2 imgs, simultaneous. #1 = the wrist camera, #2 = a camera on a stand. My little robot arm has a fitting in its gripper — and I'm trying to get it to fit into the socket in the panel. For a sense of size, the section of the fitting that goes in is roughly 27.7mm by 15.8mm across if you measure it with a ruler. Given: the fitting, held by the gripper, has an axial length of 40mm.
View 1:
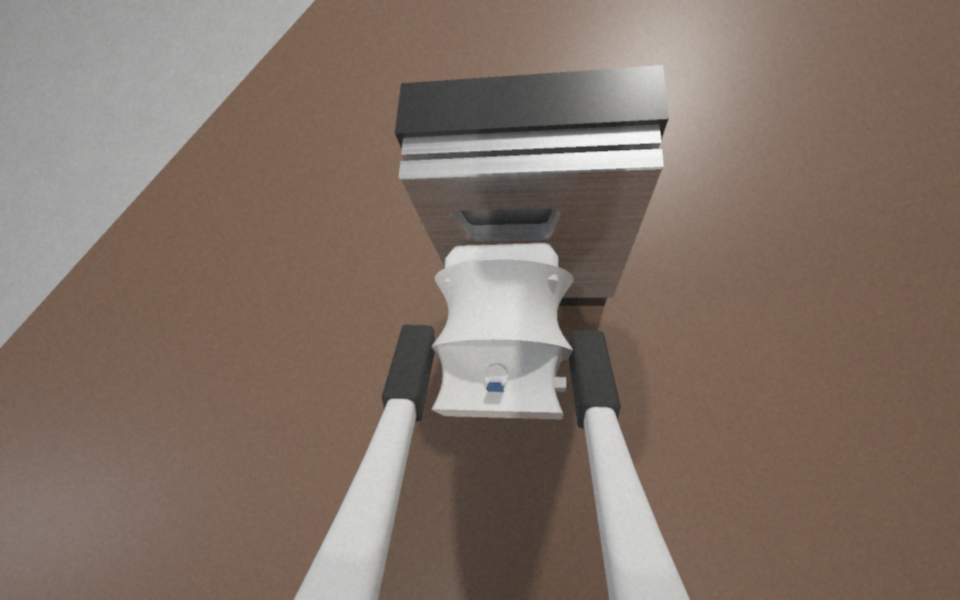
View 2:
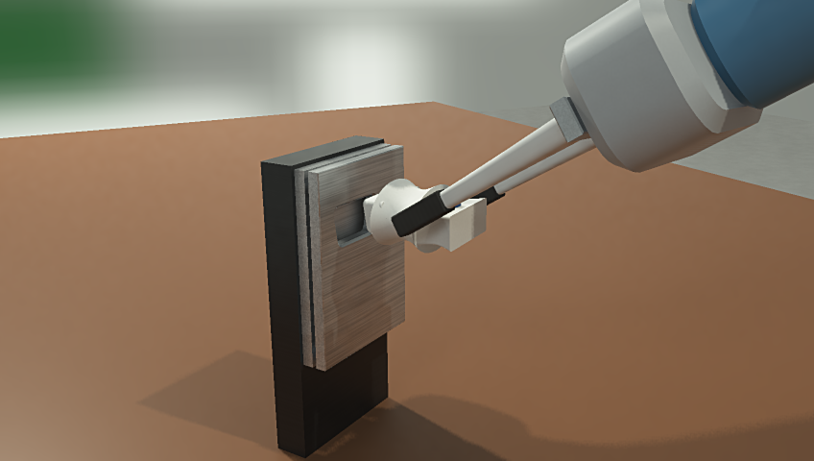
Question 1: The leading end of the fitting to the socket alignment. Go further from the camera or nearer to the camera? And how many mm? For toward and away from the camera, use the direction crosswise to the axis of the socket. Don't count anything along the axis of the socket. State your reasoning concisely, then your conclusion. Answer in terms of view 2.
View 2: leading end at [381, 209], socket at [356, 220]
View 1: leading end at [503, 256], socket at [505, 226]
Let g be the gap along the axis, d the offset away from view 2's camera, and s the offset downward in view 2
s ≈ -6.2 mm
In view 2 it looks 9.1 mm out along the axis: 0.82 g + 0.57 d + 0.01 s = 9.1
In view 1 it looks -0.3 mm across the axis (right is positive): 0.97 d - 0.24 s = -0.3
Solving: g = 12.5 mm, d = -1.8 mm
So: 1.8 mm further
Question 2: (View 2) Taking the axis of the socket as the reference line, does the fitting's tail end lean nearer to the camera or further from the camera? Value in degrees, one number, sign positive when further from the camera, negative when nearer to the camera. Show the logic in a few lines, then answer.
Leading end at [381, 209]
30 mm back along its center line: [445, 220]
If it were straight, that would be at [445, 220]
The difference has a component of 0.0 px nearer to the camera
At about 1.24 px/mm, that's 0.0 / 1.24 = 0.0 mm
Its tail end leans asin(0.0 / 30) = 0° that way
So: 0
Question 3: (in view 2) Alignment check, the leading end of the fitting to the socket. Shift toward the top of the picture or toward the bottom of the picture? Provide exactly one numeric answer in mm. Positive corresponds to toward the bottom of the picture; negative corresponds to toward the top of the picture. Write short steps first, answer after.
Leading end at [381, 209], socket at [356, 220]
Gap along the axis ≈ 12.4 mm
Pushed straight in, it lands at [356, 205]
Its miss has a component of 15.0 px toward the top of the picture
Scale that way ≈ 2.42 px/mm
Offset = 15.0 / 2.42 = 6.2 mm
So: 6.2
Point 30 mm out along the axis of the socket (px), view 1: [502, 328]
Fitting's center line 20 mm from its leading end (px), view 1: [501, 330]
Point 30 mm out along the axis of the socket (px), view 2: [417, 231]
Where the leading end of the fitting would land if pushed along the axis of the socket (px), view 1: [505, 214]
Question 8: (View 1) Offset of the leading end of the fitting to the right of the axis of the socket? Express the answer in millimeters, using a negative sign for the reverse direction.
-0.3
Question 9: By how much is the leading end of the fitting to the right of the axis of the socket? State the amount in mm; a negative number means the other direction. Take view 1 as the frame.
-0.3
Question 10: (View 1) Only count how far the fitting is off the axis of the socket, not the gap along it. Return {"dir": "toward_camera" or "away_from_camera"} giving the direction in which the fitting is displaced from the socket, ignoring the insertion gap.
{"dir": "toward_camera"}
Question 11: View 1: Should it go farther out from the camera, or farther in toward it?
Farther out from the camera, 6.4 mm.
